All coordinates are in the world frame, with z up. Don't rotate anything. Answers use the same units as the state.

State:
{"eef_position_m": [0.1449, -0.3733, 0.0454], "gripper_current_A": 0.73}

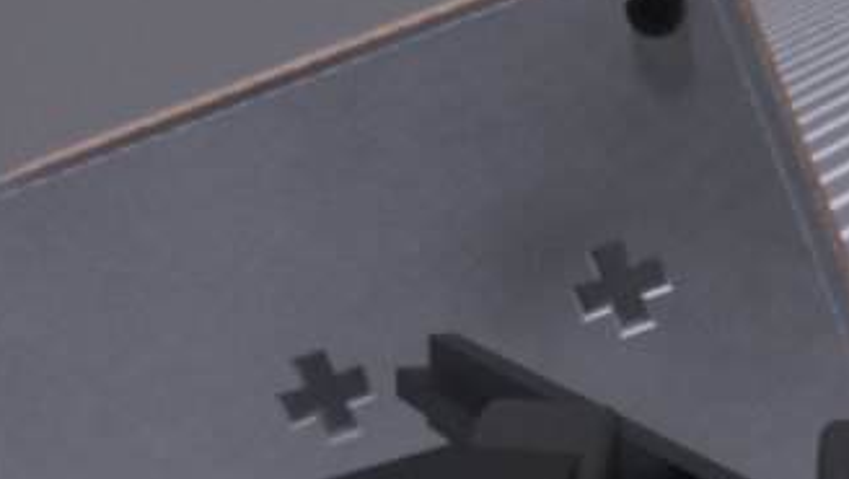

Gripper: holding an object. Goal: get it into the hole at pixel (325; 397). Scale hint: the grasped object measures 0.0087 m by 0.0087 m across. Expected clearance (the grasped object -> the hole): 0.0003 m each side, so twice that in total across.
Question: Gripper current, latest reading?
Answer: 0.73 A

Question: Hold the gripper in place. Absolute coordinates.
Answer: [0.1449, -0.3733, 0.0454]
